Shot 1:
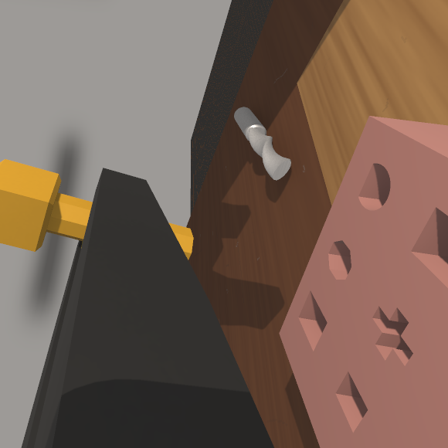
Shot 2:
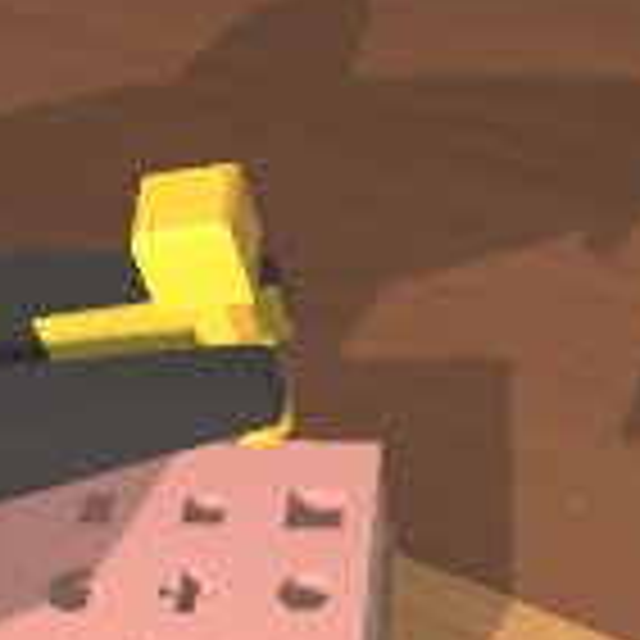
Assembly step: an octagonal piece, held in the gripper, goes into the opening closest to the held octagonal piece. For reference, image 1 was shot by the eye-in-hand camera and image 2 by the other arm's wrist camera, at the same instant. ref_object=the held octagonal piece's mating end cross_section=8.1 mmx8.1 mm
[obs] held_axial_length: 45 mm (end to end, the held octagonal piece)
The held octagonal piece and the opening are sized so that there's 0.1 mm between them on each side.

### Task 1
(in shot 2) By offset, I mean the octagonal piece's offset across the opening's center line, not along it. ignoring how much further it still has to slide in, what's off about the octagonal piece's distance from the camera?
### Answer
it's too far
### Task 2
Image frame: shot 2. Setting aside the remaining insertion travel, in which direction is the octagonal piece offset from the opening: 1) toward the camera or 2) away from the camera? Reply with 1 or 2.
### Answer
2
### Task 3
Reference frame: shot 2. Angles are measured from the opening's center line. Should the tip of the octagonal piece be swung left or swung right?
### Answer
It should be swung left.
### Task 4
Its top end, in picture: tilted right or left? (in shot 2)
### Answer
left
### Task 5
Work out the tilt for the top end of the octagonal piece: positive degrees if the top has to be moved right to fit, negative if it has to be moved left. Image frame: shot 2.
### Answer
+8°
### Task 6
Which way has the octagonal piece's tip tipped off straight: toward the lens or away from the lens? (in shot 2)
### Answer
Away from the lens, by 11°.
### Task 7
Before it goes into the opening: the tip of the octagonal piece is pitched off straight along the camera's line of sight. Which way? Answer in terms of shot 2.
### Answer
Away from the lens
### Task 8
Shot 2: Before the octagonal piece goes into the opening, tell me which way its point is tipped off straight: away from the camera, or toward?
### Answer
Away
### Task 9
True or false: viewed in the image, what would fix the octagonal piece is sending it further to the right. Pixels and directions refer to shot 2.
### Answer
True
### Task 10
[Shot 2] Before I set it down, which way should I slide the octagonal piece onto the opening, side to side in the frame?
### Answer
Right
